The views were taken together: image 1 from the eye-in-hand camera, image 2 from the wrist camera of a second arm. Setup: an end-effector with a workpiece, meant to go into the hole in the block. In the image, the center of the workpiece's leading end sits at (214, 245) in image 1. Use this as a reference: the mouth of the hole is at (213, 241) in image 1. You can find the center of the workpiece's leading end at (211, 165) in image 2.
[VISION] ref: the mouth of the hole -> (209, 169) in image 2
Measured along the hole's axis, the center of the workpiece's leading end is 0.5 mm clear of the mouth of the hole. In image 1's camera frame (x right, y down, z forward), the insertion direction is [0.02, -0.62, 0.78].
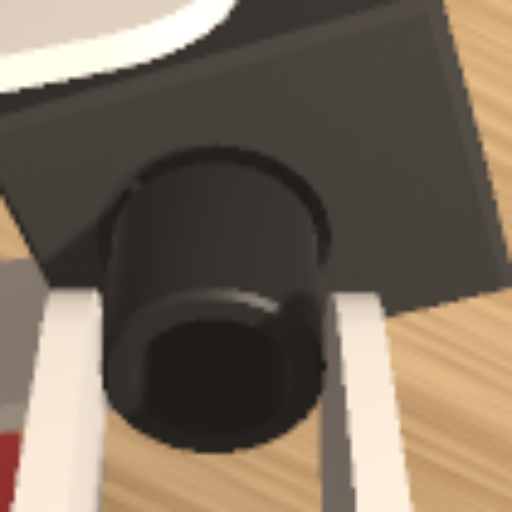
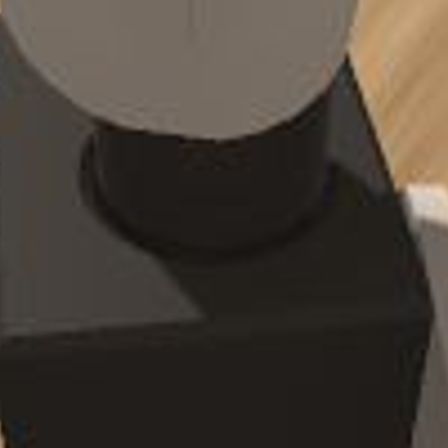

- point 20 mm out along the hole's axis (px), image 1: (211, 394)
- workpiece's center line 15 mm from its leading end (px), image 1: (213, 357)
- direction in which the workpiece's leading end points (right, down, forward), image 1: [0.02, -0.62, 0.78]
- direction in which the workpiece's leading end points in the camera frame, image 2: [-0.01, 0.75, 0.66]
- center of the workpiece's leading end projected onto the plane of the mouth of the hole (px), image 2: (210, 169)
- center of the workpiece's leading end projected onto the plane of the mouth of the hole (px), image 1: (214, 242)
